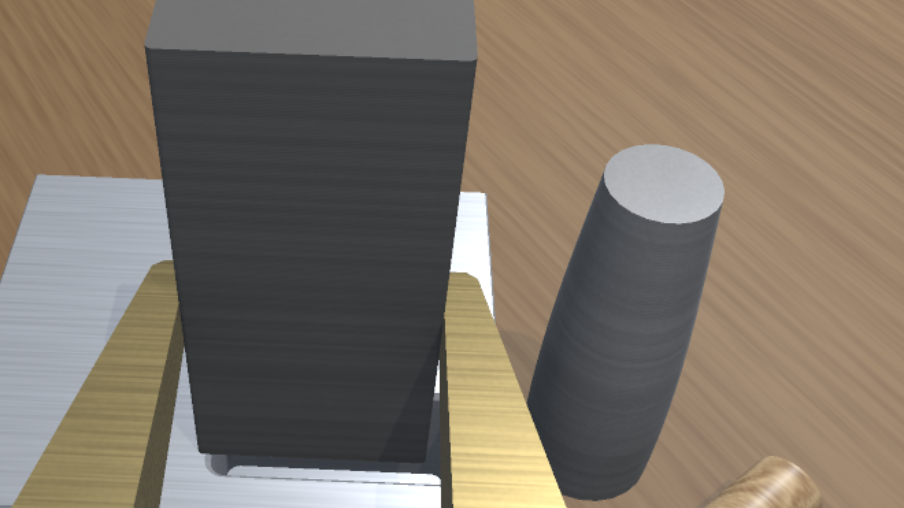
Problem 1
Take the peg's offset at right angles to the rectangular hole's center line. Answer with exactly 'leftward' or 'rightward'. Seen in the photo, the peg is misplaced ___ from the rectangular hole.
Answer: leftward
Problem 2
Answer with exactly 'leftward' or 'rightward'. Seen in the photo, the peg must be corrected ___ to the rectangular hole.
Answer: rightward
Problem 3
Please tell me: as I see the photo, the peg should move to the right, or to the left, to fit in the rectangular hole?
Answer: To the right
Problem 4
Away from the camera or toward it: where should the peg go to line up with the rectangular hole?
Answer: Toward it
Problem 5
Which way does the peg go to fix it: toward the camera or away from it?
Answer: Toward the camera, 1.9 mm.
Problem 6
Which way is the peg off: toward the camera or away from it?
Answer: Away from the camera, 1.9 mm.
